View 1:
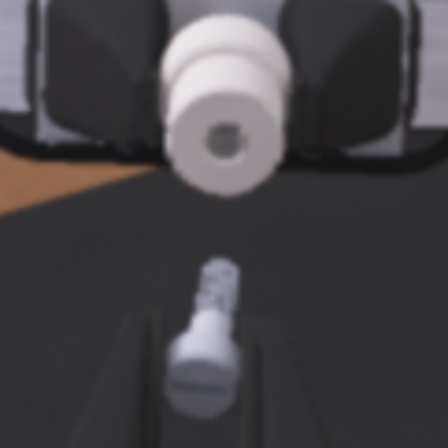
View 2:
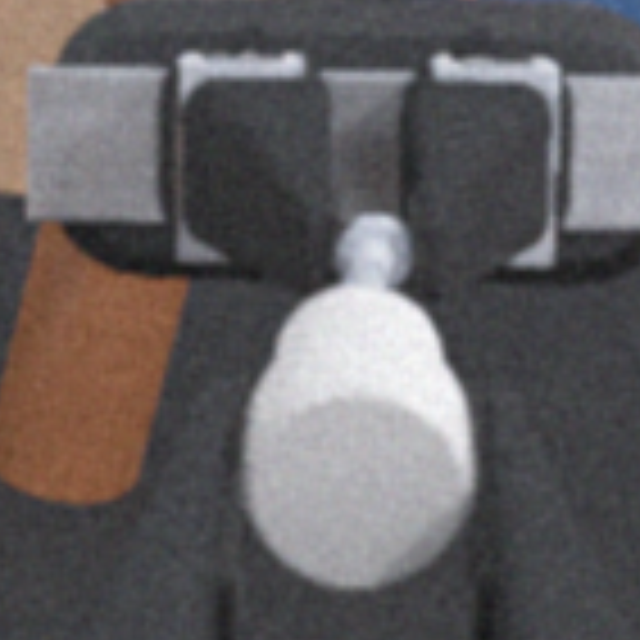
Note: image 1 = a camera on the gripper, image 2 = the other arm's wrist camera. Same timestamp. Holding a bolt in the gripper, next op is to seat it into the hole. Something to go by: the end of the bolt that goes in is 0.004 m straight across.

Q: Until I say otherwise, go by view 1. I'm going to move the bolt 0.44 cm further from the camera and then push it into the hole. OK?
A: Not yet. That move goes the wrong way. Swing the bolt's tail end 5° to the right and 6° nearer to the camera, pivoting on its tip. Shift the bolt 0.44 cm nearer to the camera. Then slide it straight in.
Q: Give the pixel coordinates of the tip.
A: [221, 275]
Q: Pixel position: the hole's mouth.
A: [225, 143]
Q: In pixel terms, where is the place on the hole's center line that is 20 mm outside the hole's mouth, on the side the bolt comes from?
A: [224, 212]
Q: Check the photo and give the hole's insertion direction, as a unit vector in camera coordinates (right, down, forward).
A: [0.02, -0.38, 0.92]
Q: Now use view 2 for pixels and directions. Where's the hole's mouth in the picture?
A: [358, 361]
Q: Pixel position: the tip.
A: [359, 297]
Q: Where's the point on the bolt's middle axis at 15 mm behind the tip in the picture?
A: [372, 260]
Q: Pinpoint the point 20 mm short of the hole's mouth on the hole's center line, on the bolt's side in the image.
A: [358, 277]
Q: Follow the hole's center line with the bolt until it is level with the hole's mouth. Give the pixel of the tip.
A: [358, 410]
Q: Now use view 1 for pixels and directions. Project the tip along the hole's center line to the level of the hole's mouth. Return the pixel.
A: [222, 178]
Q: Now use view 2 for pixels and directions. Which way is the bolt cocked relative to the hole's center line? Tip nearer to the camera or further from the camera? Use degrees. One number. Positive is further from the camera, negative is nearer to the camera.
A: -6
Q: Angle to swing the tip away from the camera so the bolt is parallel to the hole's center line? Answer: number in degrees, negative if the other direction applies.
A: 6
